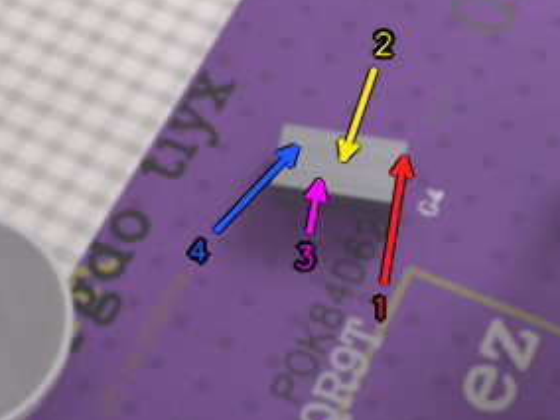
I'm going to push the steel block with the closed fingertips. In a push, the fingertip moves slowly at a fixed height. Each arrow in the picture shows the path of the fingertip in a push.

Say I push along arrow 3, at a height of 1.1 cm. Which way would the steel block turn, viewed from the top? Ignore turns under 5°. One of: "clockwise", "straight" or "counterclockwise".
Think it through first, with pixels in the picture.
The push goes from (309, 231) to (318, 182).
In the picture, it goes mostly up.
The center of mass is at (338, 174).
The push's line passes left of the center of mass.
Pushing up, left of the center of mass, turns it clockwise.
Answer: clockwise
